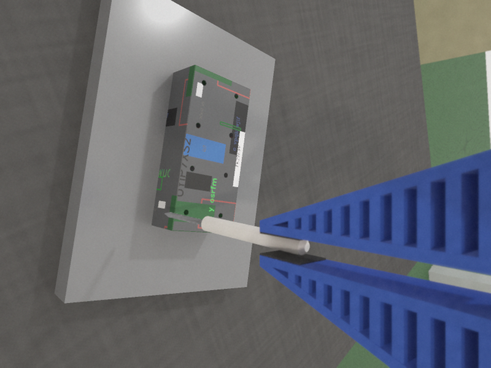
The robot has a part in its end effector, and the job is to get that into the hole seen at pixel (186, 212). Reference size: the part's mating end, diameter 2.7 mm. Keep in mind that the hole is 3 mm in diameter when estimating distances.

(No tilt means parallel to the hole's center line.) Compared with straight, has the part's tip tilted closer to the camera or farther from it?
Closer to the camera.

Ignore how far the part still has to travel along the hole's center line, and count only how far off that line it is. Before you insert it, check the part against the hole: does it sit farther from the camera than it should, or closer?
Closer

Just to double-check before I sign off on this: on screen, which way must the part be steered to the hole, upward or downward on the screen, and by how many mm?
Upward, 2.8 mm

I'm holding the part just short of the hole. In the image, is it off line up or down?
down
